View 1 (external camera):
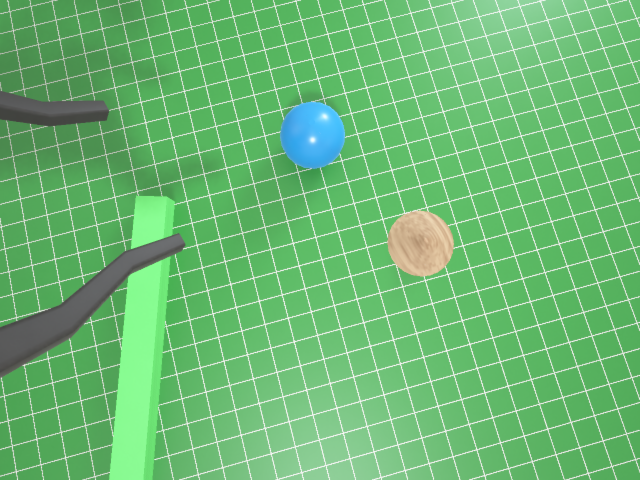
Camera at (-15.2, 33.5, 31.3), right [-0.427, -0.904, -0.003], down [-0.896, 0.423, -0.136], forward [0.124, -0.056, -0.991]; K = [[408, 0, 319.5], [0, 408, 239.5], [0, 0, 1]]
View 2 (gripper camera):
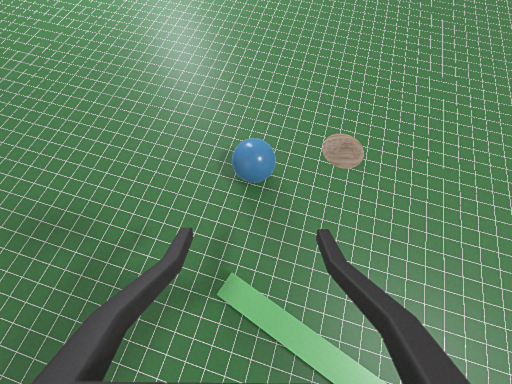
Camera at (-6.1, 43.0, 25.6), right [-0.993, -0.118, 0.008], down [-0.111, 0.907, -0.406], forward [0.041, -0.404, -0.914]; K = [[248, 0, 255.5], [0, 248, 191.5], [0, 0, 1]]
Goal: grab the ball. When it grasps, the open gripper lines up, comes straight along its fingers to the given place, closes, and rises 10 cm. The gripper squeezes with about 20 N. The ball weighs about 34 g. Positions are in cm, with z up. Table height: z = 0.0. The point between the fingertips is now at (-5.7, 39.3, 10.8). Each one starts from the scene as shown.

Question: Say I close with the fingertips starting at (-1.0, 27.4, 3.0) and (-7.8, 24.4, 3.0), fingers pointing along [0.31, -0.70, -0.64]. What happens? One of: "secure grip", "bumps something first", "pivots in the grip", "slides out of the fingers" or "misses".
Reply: slides out of the fingers

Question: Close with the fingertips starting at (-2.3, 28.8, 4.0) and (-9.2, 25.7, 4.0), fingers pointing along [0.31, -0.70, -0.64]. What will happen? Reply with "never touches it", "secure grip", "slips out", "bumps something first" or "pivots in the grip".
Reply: bumps something first

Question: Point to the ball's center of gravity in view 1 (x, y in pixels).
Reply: (312, 135)

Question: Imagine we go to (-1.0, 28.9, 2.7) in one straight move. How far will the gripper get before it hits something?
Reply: About 11.7 cm

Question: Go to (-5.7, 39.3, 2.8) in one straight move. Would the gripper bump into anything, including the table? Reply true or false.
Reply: false

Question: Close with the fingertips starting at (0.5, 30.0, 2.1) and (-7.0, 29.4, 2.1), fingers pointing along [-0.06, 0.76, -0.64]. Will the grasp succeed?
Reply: Yes
